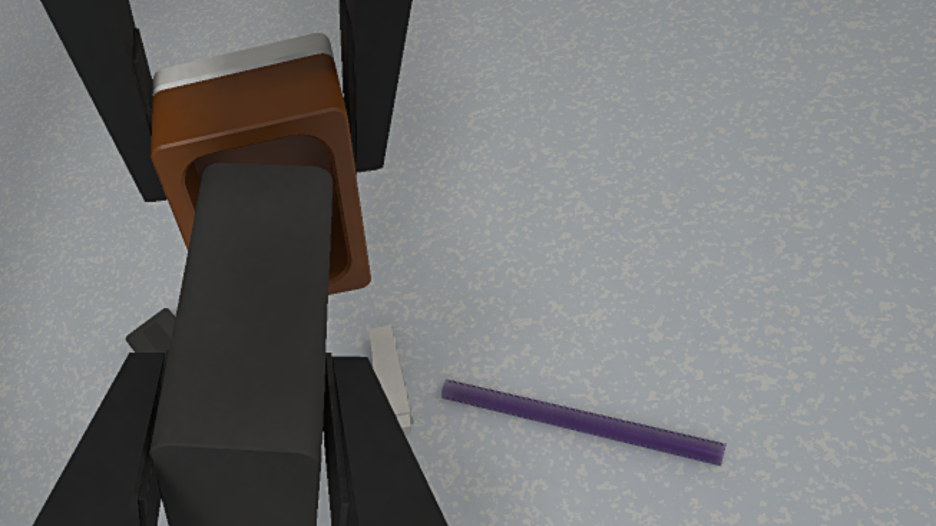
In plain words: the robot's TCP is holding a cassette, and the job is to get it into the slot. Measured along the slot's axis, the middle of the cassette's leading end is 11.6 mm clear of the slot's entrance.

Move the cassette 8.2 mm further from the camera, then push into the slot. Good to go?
Not yet. Swing the cassette's tail end 9 degrees to the right, pivoting on its tip. Turn it 11 degrees anticlockwise, as seen from its tail end. Then make that move, and guide it straight in.
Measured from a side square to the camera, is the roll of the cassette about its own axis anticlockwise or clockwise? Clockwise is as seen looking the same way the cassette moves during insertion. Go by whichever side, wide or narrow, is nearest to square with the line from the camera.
Anticlockwise
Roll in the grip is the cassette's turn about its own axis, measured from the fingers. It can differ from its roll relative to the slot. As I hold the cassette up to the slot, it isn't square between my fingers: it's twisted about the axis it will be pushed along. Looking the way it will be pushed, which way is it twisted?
Counterclockwise
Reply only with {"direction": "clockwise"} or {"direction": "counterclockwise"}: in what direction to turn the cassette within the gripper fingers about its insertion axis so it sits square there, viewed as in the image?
{"direction": "clockwise"}
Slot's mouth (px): (271, 226)
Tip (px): (268, 237)
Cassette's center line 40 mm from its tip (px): (245, 450)
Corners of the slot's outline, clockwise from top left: (176, 163), (325, 130), (351, 278), (227, 303)
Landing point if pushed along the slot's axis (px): (263, 190)
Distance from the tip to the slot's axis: 8.3 mm
